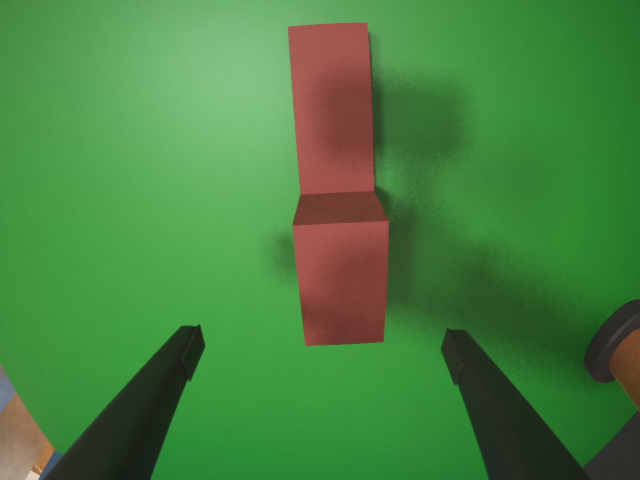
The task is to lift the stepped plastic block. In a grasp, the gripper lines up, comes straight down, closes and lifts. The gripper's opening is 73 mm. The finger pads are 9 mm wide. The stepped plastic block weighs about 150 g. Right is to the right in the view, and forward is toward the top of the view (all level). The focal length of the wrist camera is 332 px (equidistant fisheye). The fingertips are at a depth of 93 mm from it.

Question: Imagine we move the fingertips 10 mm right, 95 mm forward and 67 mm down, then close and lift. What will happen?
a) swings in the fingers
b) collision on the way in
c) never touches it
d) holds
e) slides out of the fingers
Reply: c

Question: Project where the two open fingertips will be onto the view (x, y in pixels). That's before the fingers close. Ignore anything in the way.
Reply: (260, 33) and (435, 39)

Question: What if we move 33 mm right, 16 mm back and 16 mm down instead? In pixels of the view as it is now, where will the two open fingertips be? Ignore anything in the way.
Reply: (312, 343) and (498, 336)

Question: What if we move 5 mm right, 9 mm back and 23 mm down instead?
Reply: (239, 315) and (435, 317)

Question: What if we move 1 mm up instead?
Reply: (201, 338) and (444, 341)
